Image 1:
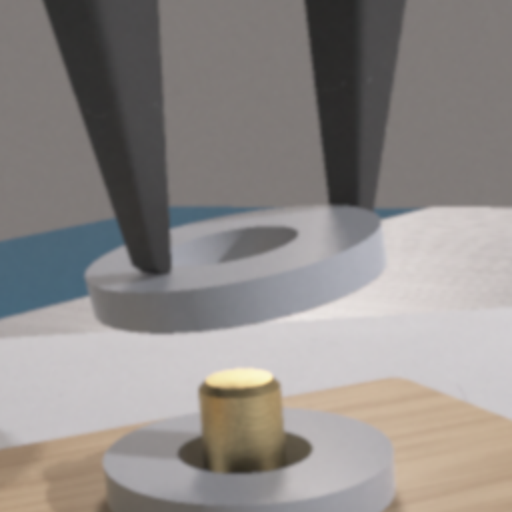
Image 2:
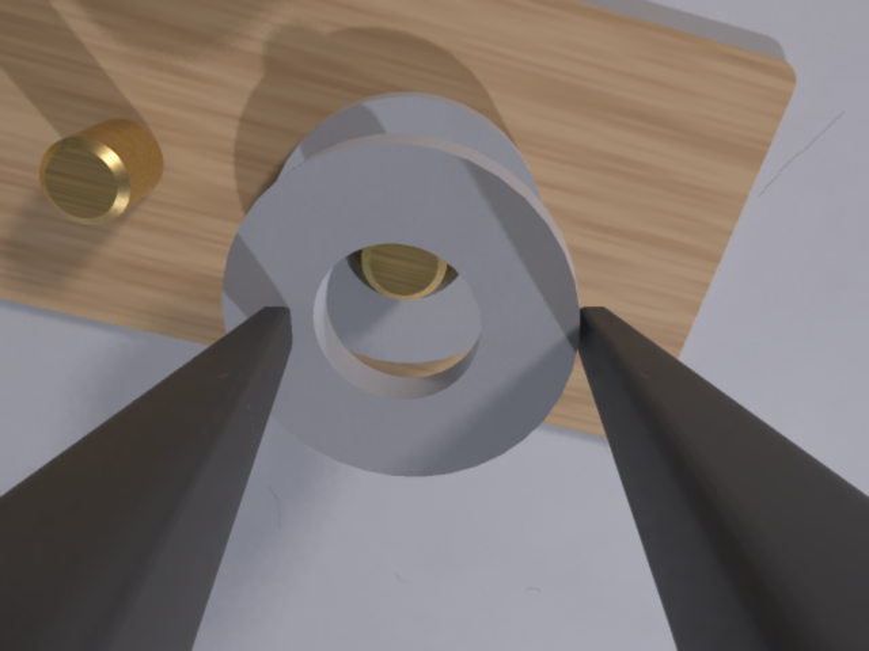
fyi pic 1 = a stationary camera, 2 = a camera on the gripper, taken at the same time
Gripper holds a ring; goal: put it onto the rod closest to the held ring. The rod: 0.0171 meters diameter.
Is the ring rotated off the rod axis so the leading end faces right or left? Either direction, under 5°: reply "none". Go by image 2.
Right

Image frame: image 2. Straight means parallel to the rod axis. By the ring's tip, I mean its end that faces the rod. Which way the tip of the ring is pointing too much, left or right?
It points too much to the right.

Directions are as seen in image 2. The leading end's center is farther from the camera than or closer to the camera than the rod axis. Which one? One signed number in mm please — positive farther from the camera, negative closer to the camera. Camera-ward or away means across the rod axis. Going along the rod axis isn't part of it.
0.6

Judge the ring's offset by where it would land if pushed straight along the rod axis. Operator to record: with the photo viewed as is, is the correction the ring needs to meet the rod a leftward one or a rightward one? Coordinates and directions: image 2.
Leftward

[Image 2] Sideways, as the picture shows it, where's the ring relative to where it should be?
Too far right
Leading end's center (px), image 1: (236, 283)
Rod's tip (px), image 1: (238, 378)
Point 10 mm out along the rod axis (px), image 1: (234, 331)
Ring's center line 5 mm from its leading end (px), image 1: (231, 260)
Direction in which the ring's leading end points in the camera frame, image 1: [0.22, 0.95, 0.22]
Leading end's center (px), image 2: (404, 306)
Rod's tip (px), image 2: (404, 263)
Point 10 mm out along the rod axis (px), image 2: (402, 281)
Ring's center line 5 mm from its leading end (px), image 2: (399, 317)
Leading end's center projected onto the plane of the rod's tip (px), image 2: (408, 267)
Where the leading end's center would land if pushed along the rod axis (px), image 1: (243, 378)
